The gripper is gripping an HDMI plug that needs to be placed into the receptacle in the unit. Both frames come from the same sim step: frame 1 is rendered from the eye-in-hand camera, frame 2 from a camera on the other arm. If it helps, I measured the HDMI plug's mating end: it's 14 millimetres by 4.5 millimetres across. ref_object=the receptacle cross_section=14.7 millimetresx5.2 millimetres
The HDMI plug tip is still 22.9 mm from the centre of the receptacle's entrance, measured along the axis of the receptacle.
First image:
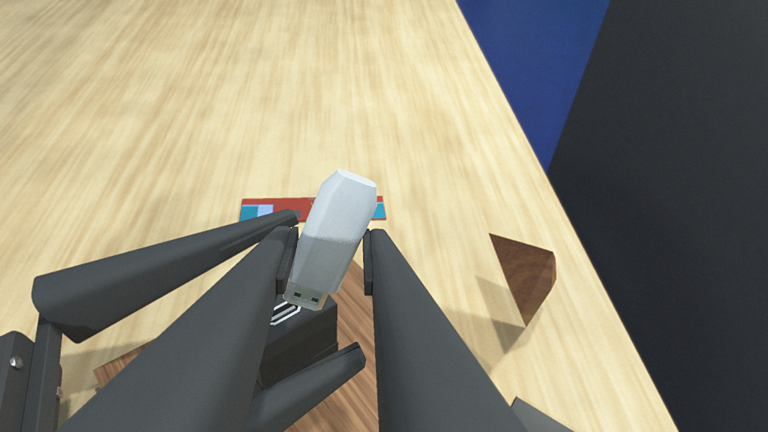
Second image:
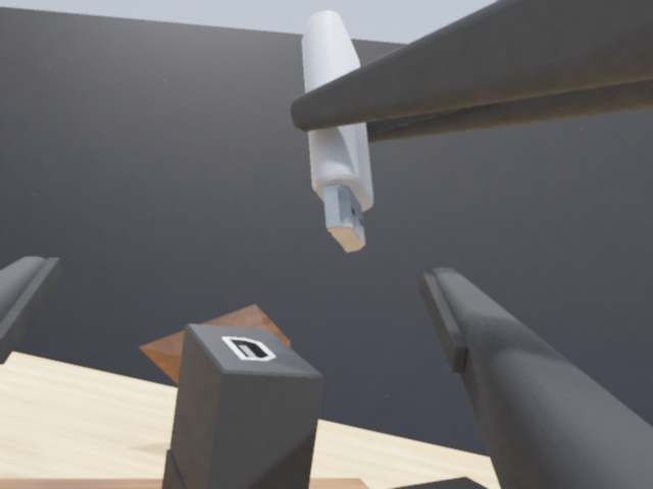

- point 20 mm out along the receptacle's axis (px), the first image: [279, 278]

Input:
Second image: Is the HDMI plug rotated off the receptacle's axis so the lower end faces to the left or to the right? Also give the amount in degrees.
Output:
11° right
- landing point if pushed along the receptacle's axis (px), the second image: [331, 354]
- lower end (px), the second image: [348, 239]
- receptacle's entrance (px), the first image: [282, 311]

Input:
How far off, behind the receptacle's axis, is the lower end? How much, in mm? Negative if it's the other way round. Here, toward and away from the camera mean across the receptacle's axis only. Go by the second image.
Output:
5
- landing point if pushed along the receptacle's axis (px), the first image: [304, 341]

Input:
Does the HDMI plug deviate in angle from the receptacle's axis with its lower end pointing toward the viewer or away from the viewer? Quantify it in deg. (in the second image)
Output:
26° toward
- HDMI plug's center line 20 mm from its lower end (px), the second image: [340, 148]
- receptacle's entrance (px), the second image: [249, 348]
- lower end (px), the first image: [302, 303]

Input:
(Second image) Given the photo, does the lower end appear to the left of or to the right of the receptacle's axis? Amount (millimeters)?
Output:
16 mm right

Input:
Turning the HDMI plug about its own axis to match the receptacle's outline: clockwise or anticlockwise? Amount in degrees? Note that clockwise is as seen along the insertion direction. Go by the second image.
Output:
38° anticlockwise

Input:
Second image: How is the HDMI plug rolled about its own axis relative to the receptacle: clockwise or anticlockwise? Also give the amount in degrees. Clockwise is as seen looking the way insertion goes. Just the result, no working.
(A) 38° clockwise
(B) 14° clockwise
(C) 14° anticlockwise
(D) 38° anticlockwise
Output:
A
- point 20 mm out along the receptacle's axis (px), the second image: [263, 244]
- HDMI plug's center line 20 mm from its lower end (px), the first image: [323, 255]

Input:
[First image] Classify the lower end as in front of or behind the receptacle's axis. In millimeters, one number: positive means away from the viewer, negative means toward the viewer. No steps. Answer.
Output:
-15

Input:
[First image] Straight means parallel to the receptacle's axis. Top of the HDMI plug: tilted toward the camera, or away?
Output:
Away

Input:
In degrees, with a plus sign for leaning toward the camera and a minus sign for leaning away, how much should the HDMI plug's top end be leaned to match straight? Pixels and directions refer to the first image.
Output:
+16°
